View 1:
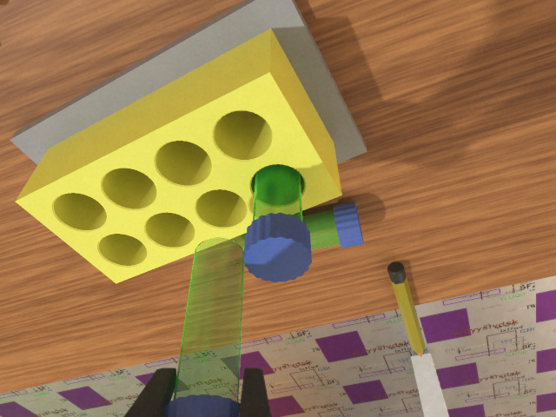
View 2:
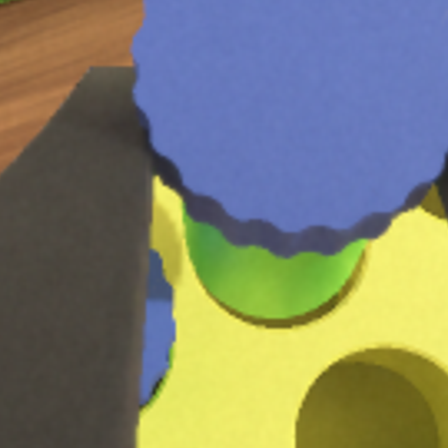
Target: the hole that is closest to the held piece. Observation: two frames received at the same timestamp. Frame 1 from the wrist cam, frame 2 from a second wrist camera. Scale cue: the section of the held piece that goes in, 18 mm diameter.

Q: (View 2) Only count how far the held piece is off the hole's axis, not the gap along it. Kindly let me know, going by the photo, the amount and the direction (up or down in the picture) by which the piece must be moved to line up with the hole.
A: Up, 2.5 mm
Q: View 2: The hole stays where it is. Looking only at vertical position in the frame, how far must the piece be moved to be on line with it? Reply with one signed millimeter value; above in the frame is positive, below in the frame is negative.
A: +2.5 mm
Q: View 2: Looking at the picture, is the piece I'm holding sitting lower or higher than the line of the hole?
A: lower
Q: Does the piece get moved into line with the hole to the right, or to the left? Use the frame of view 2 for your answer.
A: right
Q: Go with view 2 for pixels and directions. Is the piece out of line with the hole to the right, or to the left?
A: left
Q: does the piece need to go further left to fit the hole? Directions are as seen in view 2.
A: no
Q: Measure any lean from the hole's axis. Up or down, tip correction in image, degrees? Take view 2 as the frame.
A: Up 1.8°
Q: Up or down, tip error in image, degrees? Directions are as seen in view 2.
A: Down 1.8°
